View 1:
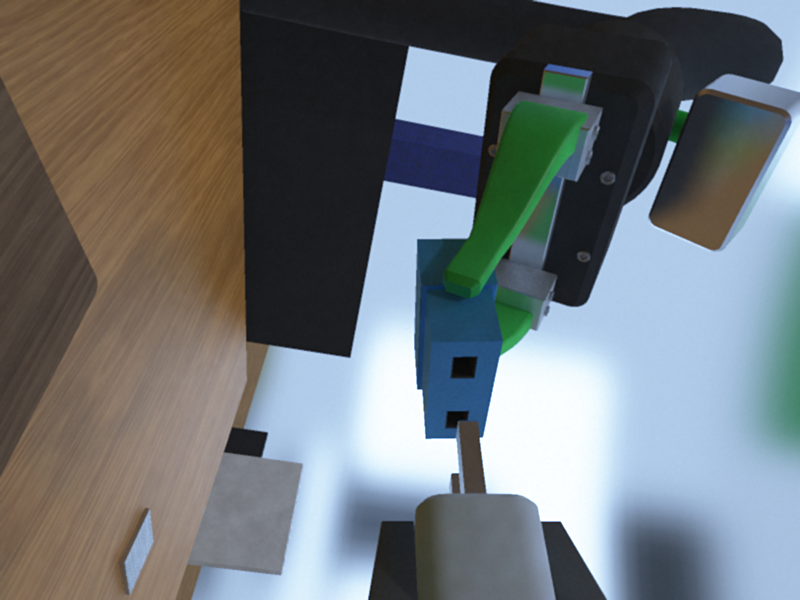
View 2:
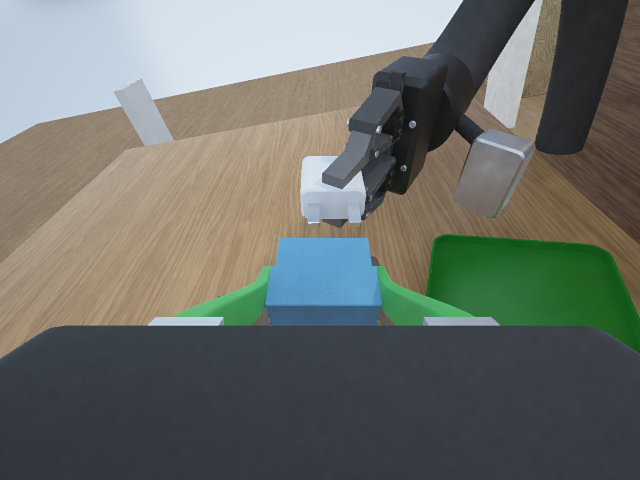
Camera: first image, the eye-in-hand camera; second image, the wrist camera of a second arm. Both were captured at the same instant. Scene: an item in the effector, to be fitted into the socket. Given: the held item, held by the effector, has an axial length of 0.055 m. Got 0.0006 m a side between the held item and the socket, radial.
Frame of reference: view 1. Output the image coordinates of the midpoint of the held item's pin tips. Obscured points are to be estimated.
(462, 454)
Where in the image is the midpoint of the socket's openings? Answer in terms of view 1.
(460, 395)
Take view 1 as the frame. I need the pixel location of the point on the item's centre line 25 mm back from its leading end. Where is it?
(473, 576)
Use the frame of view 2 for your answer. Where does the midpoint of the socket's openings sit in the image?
(323, 250)
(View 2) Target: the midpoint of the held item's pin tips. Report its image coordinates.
(334, 225)
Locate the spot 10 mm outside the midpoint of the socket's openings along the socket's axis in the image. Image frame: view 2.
(323, 235)
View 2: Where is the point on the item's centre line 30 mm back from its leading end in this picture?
(332, 192)
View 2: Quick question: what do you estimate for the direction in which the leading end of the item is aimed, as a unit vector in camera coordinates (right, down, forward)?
[0.02, 0.70, -0.72]
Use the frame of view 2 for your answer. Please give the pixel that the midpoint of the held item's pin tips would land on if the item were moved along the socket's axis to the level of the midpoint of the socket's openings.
(335, 253)
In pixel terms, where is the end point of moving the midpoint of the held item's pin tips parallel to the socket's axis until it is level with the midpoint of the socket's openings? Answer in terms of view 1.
(453, 381)
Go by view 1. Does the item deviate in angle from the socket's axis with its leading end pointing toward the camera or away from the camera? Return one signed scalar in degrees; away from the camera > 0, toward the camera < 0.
-1
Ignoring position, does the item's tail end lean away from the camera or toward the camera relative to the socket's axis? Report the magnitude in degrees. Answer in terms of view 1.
away, 1°
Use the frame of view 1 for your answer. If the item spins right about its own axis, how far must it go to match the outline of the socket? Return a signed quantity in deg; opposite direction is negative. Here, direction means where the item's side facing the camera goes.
0
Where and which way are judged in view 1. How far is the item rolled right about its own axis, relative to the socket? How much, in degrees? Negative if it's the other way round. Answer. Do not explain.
0
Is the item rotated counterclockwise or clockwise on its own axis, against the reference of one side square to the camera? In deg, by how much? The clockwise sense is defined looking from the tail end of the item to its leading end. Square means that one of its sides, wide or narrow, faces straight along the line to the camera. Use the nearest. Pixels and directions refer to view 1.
clockwise, 7°
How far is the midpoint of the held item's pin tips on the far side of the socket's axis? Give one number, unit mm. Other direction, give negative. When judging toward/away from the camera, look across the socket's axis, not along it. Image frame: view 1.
-6
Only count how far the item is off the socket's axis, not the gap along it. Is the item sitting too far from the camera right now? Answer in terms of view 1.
No
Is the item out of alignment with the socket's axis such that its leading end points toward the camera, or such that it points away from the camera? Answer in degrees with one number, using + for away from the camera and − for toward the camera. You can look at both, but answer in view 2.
-1
